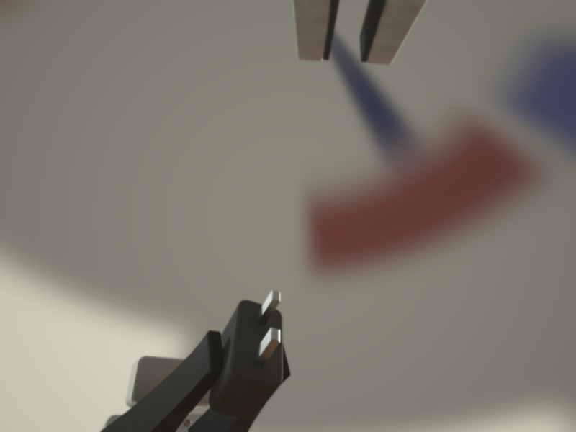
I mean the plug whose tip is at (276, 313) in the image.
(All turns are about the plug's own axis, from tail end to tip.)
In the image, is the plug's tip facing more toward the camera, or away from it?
Toward
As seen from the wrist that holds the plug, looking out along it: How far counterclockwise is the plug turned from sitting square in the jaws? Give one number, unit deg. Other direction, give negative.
15
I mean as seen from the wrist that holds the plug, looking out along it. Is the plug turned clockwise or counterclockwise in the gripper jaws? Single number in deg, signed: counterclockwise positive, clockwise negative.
15
